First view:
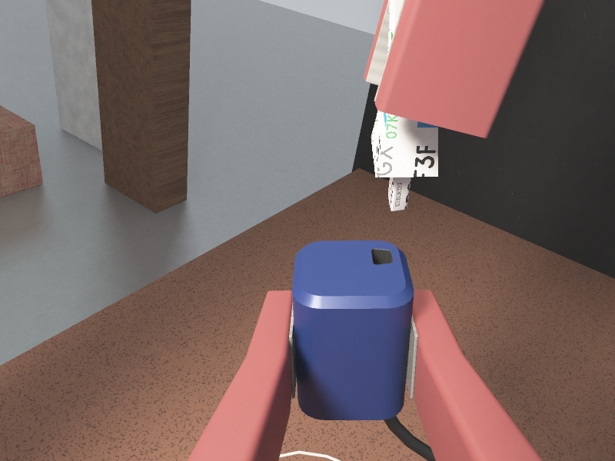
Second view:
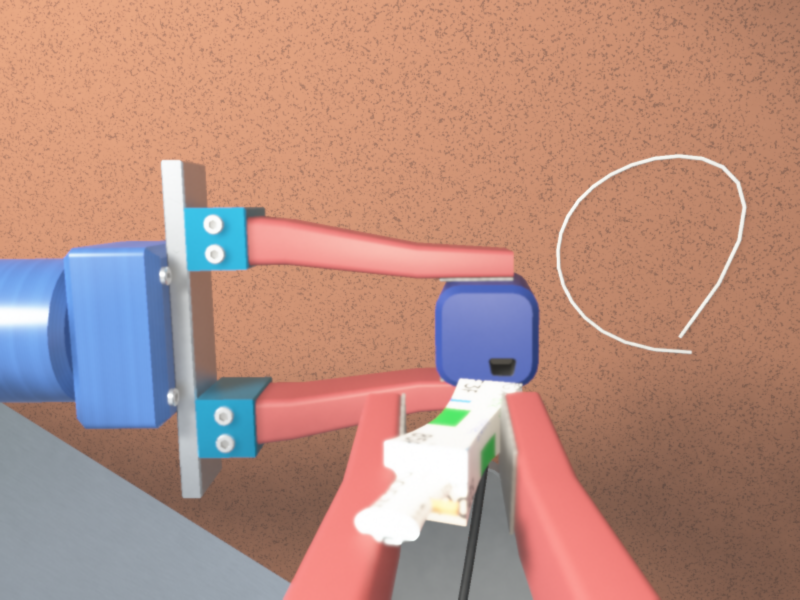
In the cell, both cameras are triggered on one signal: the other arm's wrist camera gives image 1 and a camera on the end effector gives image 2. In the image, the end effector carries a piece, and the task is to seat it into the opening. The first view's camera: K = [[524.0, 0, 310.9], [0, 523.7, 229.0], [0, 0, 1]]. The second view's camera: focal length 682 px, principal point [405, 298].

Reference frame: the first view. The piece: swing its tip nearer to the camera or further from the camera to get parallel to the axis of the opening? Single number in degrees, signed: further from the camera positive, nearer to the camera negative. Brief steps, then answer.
If it were straight, the piece would be seen about 63° from end-on
It's seen about 48° from end-on
Its rear end leans 63 - 48 = 15° nearer to the camera, so its tip points further from the camera
Answer: -15

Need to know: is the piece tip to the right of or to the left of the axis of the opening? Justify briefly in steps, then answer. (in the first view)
Tip at [397, 202], opening at [382, 256]
Gap along the axis ≈ 14.8 mm
Pushed straight in, it lands at [393, 256]
Its miss has a component of 11.9 px to the right
Scale that way ≈ 4.12 px/mm
Offset = 11.9 / 4.12 = 2.9 mm
Answer: right

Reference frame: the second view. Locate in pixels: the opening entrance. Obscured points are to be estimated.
[502, 367]

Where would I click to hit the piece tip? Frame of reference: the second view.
[504, 393]

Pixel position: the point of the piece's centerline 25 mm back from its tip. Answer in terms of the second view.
[476, 424]

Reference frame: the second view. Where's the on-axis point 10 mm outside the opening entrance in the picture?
[503, 376]

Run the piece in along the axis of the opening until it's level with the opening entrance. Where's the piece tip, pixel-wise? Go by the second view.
[502, 377]
